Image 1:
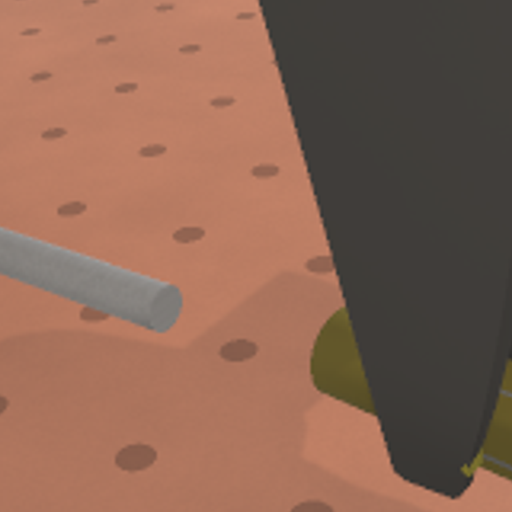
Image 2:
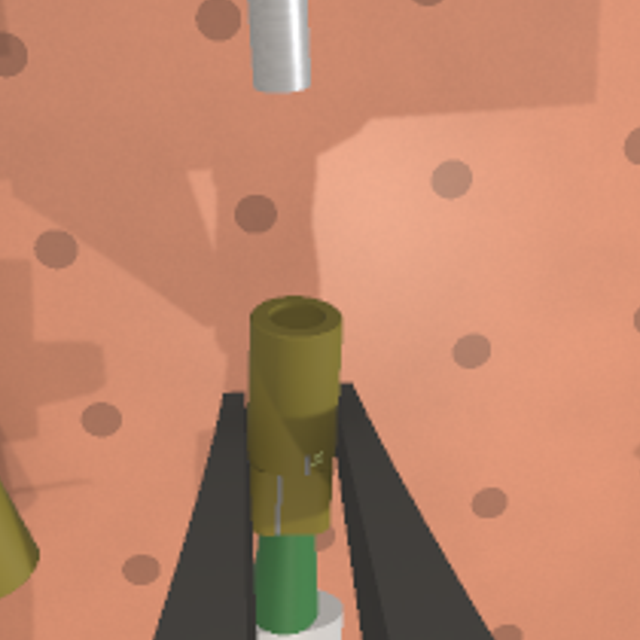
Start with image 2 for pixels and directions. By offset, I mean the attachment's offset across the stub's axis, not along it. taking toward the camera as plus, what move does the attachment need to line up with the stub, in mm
-4 mm

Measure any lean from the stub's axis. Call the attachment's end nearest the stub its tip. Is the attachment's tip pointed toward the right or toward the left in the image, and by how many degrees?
Toward the right, 5°
